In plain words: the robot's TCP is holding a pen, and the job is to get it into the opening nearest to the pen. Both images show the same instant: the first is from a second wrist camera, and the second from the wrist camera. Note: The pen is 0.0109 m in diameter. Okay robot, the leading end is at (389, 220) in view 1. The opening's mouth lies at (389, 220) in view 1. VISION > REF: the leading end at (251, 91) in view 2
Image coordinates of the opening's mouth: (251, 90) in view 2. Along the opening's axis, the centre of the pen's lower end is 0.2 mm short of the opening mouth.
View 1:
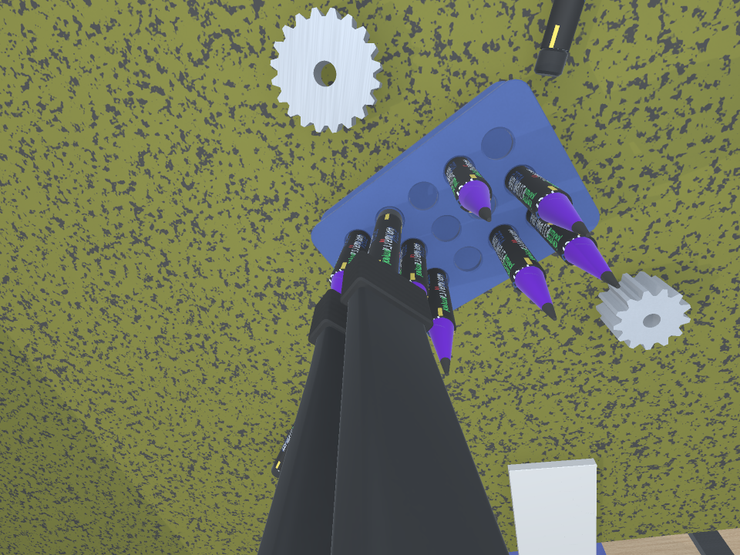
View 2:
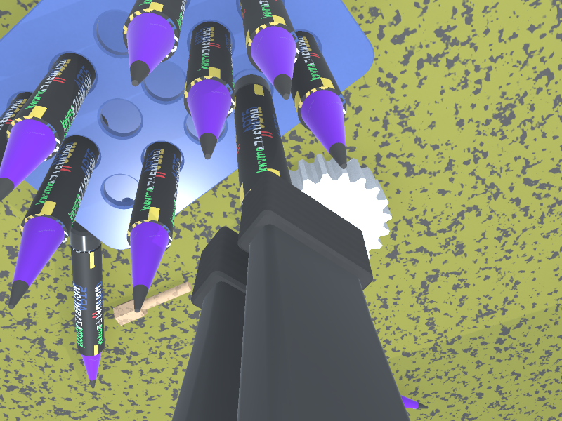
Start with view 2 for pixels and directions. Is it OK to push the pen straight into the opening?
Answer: Yes. It's lined up and straight, so guide it straight in.
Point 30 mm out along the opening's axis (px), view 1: (385, 245)
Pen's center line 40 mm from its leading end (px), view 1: (383, 255)
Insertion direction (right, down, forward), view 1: [0.09, -0.42, 0.90]
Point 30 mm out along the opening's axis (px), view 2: (257, 135)
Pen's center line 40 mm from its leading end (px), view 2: (260, 154)
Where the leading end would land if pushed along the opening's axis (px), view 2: (251, 91)
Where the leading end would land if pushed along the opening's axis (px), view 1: (389, 220)
